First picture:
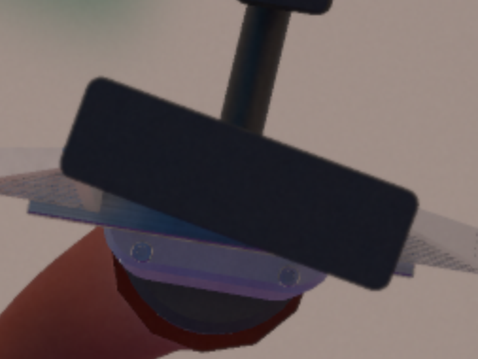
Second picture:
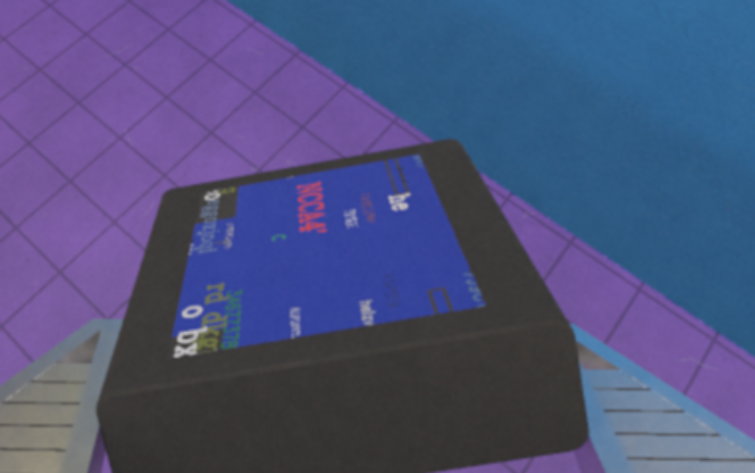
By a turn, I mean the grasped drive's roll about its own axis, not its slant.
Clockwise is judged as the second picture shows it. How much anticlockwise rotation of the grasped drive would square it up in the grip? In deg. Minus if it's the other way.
-11

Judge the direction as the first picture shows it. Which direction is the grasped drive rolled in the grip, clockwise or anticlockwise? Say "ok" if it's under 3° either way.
clockwise

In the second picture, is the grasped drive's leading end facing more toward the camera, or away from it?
away
